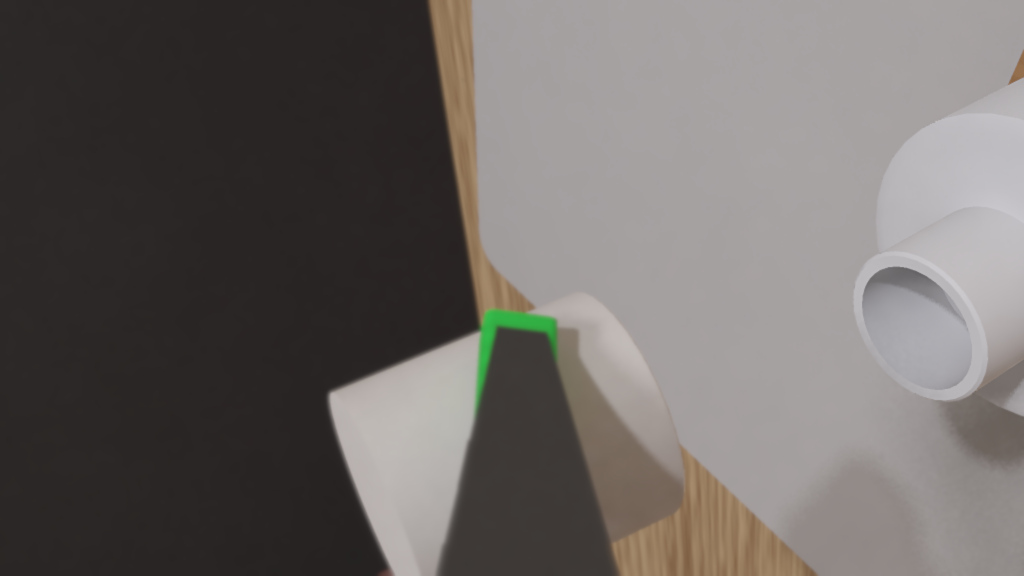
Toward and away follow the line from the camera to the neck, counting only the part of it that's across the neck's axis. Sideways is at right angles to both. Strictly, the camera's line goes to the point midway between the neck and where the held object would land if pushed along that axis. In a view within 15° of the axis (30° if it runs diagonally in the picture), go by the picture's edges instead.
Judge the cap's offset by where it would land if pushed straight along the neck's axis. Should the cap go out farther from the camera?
Yes

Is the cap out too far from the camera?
No

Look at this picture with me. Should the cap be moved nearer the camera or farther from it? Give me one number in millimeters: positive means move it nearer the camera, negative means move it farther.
-13 mm

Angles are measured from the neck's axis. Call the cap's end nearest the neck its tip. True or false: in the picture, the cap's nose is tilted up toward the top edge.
False

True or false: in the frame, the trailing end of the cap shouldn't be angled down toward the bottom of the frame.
False

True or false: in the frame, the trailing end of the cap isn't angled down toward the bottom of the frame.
True

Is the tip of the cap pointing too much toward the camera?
Yes

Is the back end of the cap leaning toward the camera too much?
No

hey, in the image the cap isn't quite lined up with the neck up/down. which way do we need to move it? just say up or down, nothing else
down
